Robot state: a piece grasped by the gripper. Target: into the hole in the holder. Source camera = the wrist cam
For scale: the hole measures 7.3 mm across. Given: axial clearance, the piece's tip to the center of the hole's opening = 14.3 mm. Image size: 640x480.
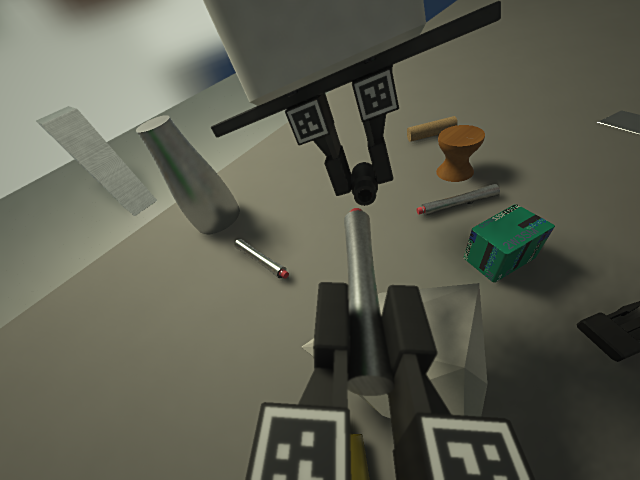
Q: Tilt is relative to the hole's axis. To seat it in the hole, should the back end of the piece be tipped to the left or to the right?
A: left
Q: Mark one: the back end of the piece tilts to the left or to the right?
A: right
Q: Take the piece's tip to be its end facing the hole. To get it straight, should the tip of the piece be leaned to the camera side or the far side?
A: Lean it 2° to the far side.
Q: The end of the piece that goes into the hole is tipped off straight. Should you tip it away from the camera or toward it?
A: away
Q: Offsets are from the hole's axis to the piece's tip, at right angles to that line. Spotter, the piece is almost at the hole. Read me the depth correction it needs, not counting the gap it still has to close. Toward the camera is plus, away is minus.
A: +1.5 mm
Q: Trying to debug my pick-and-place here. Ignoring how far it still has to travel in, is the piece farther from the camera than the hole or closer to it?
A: Farther
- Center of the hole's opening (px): (364, 196)
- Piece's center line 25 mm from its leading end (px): (359, 247)
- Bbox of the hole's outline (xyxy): [357, 189, 372, 202]
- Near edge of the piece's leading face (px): (356, 207)
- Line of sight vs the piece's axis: 34°
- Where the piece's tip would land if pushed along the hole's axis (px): (356, 199)
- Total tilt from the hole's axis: 3°
